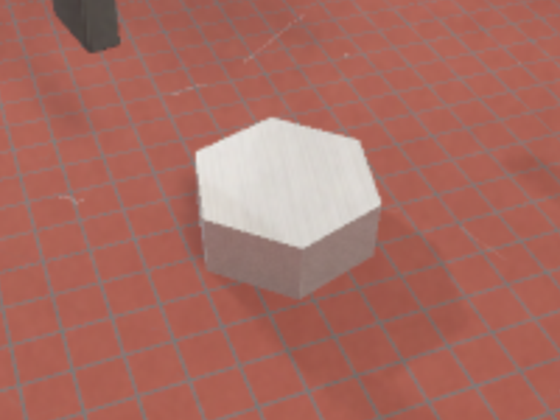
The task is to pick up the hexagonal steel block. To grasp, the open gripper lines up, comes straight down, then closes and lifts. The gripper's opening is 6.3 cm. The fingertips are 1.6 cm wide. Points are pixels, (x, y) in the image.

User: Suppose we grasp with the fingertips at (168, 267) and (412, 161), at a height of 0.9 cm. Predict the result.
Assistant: It's held firmly, and lifts cleanly.
